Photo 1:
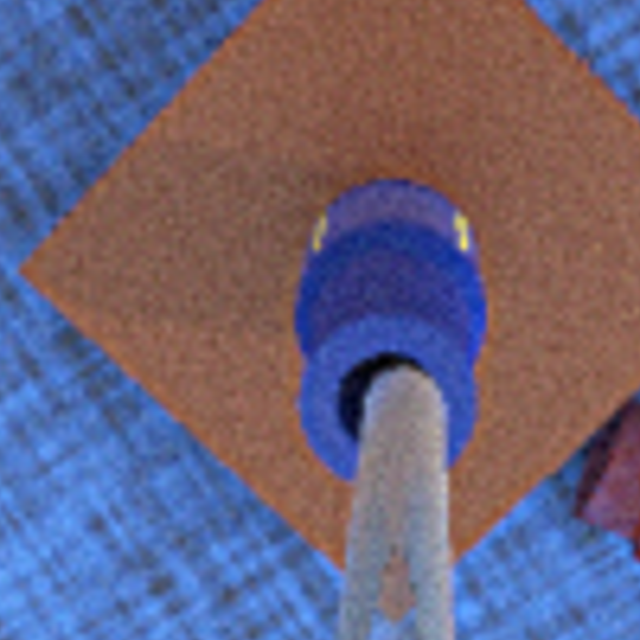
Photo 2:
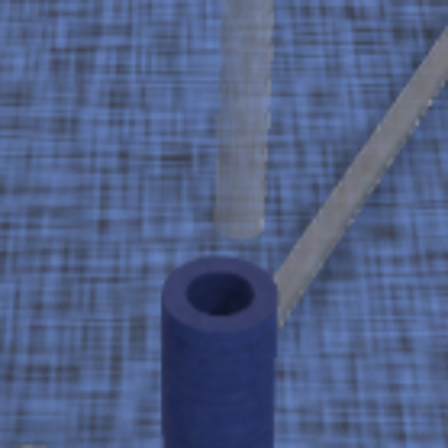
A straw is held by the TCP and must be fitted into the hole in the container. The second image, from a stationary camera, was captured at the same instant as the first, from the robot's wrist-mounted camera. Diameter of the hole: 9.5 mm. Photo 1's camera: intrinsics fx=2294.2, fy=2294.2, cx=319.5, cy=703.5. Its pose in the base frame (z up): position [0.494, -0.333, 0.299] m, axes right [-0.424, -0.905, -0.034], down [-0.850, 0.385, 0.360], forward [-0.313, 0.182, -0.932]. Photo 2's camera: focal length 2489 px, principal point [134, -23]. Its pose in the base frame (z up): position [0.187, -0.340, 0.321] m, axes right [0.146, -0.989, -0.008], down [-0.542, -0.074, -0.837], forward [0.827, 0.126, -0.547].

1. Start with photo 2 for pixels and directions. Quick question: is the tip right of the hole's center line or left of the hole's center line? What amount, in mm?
right, 2 mm

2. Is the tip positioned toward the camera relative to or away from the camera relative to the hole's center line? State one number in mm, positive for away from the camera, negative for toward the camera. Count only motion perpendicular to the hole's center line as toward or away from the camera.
1

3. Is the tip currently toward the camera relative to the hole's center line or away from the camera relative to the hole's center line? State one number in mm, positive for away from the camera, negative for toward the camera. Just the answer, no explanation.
1
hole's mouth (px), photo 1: [387, 404]
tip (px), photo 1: [404, 407]
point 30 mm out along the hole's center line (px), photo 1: [385, 495]
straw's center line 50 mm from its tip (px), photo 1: [398, 556]
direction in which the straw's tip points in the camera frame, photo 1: [0.04, -0.32, 0.95]
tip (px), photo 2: [239, 224]
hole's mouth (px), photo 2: [219, 293]
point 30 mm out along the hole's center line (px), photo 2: [222, 118]
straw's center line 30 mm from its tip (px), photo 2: [246, 37]
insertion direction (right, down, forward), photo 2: [0.01, 0.84, 0.55]
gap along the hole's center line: 11 mm
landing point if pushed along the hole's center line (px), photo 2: [237, 287]
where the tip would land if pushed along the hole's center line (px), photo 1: [404, 378]
